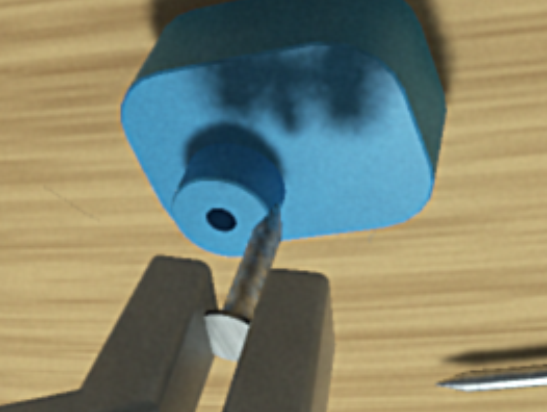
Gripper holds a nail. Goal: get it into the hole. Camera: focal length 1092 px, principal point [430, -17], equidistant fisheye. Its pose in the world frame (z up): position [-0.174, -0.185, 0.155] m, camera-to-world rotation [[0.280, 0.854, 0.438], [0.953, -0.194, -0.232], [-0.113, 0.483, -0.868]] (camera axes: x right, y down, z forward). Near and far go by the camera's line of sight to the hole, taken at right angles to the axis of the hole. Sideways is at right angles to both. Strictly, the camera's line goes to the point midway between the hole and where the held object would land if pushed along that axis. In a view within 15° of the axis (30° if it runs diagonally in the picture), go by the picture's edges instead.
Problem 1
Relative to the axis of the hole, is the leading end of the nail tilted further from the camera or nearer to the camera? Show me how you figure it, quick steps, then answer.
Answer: Leading end at [278, 204]
20 mm back along its center line: [241, 303]
If it were straight, that would be at [246, 298]
The difference has a component of 6.6 px further from the camera
At about 4.8 px/mm, that's 6.6 / 4.8 = 1.4 mm
Its tail end leans asin(1.4 / 20) = 4° that way, so its leading end points nearer to the camera
Answer: nearer
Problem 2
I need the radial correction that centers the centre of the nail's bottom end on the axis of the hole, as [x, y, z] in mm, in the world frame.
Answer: [2.9, -11.4, 0.0]
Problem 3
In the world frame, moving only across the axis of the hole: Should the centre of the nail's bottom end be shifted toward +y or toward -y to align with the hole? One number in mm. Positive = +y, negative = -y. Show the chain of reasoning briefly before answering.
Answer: Move to the right ≈ -7.4 mm, along [0.60, 0.80, 0.00]
Move further from the camera ≈ 9.2 mm, along [0.80, -0.60, 0.00]
y: -7.4 × 0.8 + 9.2 × -0.6 = -11.4 mm
Answer: -11.4
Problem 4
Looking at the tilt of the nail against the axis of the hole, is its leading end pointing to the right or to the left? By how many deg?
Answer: right, 1 degree
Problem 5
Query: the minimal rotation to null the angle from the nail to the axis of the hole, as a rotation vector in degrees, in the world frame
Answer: [-3, -2, 0]
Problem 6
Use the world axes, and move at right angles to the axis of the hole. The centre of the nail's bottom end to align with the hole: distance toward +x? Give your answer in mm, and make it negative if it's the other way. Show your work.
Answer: Move to the right ≈ -7.4 mm, along [0.60, 0.80, 0.00]
Move further from the camera ≈ 9.2 mm, along [0.80, -0.60, 0.00]
x: -7.4 × 0.6 + 9.2 × 0.8 = 2.9 mm
Answer: 2.9
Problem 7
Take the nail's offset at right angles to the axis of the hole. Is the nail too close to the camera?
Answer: Yes.
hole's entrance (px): [221, 219]
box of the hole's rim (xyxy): [205, 207, 236, 231]
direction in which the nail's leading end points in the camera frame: [0.15, -0.53, 0.83]
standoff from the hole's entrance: 1.7 mm
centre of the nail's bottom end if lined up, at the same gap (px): [218, 227]
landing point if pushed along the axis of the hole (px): [281, 196]
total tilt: 4 degrees
